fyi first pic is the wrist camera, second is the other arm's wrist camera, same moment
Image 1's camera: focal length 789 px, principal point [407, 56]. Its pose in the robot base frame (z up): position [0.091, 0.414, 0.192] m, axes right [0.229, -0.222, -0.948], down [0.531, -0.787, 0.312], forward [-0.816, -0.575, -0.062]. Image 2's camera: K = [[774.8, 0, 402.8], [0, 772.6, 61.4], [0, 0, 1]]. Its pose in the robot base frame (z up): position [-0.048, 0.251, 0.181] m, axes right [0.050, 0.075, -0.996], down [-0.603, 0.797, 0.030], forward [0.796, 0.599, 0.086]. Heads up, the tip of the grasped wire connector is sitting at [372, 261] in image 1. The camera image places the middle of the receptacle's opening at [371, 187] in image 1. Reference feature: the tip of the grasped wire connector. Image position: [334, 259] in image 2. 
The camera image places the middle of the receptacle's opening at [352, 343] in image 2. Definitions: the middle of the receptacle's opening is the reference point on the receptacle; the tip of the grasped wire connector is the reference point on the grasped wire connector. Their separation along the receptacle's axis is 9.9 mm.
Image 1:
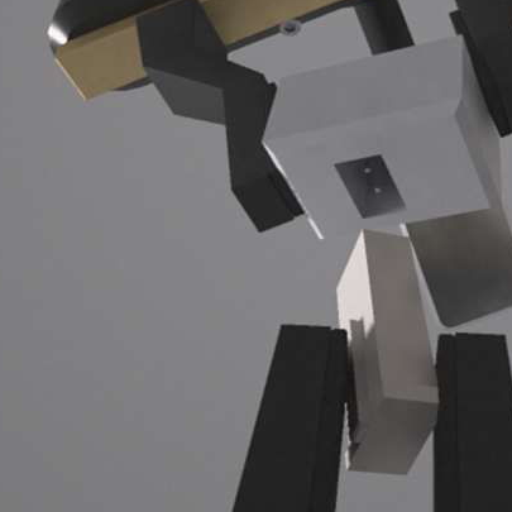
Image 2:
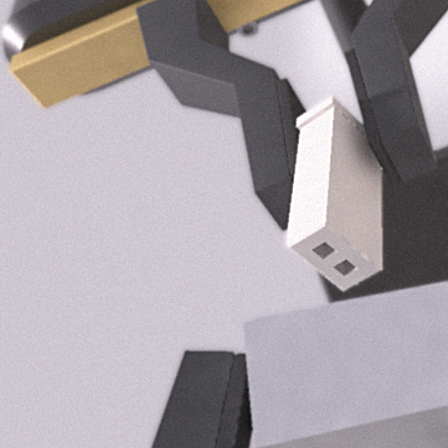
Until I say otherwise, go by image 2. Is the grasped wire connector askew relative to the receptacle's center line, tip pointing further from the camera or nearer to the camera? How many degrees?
Nearer, 3°
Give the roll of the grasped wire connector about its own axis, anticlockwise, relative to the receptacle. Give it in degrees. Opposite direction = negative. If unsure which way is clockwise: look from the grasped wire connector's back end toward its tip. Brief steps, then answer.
Across its tip, its midline runs from [315, 270] to [354, 247]
Matched to the receptacle, that would run from [308, 259] to [360, 259]
So it's rolled about 39° clockwise
So: -39
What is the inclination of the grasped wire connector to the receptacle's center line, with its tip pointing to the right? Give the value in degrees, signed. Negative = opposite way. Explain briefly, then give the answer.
Tip at [334, 259]
20 mm back along its center line: [340, 158]
If it were straight, that would be at [311, 157]
The difference has a component of 27.6 px to the right
At about 6.68 px/mm, that's 27.6 / 6.68 = 4.1 mm
Its back end leans asin(4.1 / 20) = 12° that way, so its tip points to the left
So: -12
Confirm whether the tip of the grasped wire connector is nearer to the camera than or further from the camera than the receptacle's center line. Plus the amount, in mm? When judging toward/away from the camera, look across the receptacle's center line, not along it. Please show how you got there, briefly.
Image 2: tip at [334, 259], receptacle at [352, 343]
Image 1: tip at [372, 261], receptacle at [371, 187]
Let g be the gap along the axis, d the offset away from image 2's camera, and s the offset to the right in image 2
s ≈ 0.1 mm
In image 2 it looks 10.6 mm out along the axis: 0.83 g - 0.56 d = 10.6
In image 1 it looks 1.4 mm across the axis (right is positive): -0.32 d + 0.95 s = 1.4
Solving: g = 10.0 mm, d = -4.1 mm
So: Nearer, 4.1 mm
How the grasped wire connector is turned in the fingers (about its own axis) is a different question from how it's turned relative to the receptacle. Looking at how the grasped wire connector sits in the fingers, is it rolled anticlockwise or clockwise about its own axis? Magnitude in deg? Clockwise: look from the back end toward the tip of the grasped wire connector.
Clockwise, 18°
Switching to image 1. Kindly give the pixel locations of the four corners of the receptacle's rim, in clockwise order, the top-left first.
[333, 164], [380, 154], [408, 210], [362, 219]
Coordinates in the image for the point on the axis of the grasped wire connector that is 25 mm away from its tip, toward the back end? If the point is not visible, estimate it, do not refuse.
[394, 427]
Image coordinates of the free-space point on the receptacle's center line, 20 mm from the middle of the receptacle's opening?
[356, 305]
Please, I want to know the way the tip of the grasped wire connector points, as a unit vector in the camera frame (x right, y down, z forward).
[-0.13, -0.51, 0.85]
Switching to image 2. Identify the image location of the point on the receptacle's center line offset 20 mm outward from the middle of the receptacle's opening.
[326, 224]
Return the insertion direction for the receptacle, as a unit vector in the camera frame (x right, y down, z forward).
[0.24, 0.57, -0.79]
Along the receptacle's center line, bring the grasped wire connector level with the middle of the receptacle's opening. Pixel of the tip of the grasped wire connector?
[349, 322]
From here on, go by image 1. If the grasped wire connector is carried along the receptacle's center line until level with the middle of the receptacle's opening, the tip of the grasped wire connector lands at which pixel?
[378, 207]
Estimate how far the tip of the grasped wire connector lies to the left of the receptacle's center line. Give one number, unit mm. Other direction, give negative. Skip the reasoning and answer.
-1.4
